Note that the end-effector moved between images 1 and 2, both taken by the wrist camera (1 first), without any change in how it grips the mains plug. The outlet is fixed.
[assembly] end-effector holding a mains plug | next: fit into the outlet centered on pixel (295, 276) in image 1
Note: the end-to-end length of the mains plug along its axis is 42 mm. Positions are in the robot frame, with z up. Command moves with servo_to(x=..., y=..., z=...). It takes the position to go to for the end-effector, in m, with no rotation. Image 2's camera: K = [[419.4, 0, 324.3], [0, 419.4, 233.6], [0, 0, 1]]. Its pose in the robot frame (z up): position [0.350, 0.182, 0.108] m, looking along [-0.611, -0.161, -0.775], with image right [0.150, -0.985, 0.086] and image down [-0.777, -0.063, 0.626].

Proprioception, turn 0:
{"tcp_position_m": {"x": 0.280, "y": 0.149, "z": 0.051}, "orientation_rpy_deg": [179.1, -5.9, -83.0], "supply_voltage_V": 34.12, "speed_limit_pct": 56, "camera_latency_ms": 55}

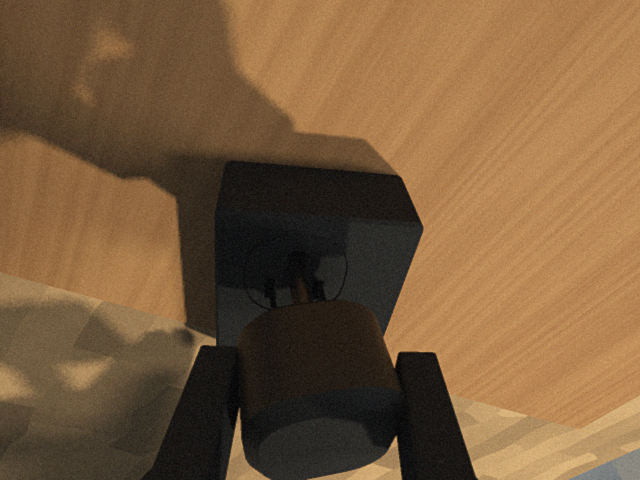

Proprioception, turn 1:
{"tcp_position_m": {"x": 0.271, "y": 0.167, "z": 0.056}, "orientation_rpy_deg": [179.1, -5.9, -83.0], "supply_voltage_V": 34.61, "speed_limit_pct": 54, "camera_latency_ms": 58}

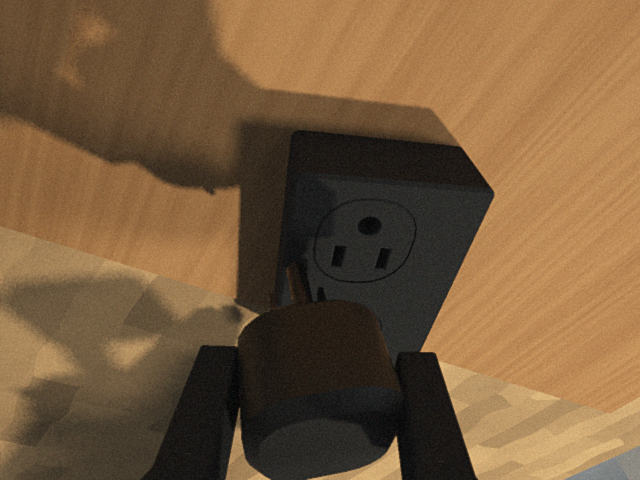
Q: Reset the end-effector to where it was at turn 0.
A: servo_to(x=0.280, y=0.149, z=0.051)
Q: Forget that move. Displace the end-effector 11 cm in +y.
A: servo_to(x=0.271, y=0.277, z=0.056)
